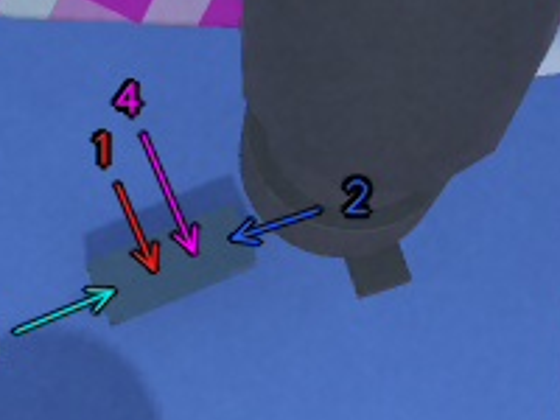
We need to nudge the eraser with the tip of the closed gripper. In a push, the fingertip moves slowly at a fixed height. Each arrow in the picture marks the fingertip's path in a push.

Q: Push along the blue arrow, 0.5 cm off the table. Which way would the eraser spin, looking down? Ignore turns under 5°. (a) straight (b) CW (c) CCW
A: a
